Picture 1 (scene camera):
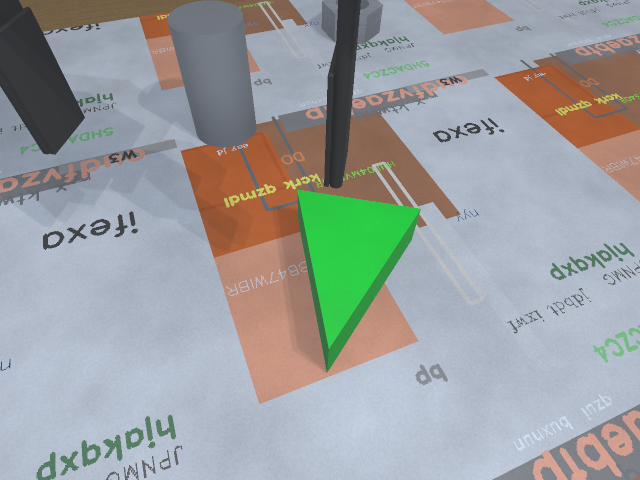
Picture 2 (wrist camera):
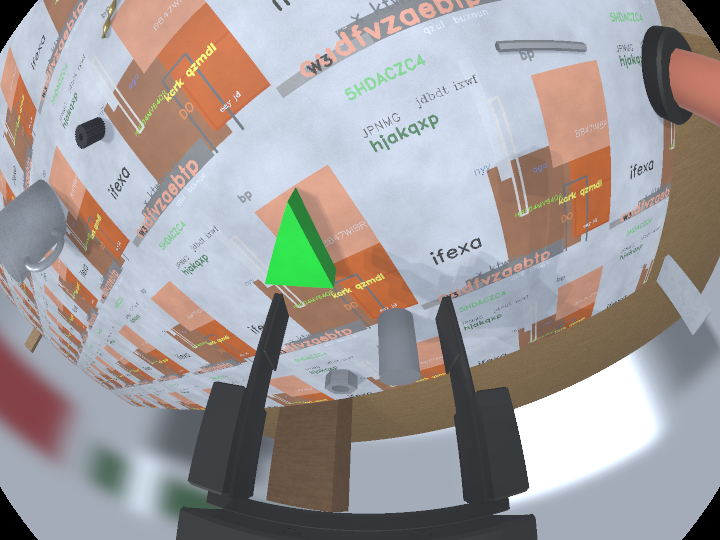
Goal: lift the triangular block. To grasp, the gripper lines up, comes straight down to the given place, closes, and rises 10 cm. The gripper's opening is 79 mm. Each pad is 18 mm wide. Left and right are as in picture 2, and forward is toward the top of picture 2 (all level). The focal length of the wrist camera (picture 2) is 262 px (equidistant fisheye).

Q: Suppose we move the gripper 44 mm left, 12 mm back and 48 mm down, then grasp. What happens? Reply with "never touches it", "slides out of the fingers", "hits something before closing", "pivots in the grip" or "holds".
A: never touches it

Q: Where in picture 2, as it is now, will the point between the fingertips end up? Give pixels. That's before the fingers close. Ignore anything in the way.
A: (298, 263)
